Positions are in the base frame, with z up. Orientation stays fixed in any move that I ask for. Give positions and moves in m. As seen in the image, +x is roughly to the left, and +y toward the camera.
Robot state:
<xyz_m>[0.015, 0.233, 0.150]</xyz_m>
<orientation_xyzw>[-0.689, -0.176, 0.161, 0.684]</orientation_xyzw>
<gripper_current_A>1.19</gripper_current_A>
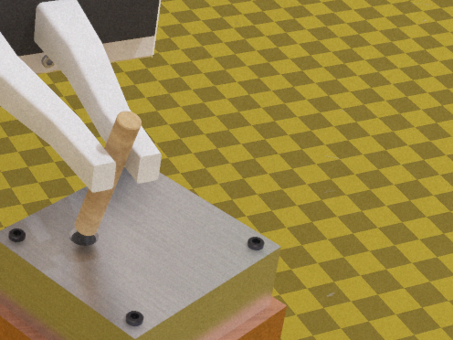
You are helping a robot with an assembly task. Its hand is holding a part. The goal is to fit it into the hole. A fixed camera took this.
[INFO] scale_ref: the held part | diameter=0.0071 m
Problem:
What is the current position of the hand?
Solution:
[0.015, 0.233, 0.150]
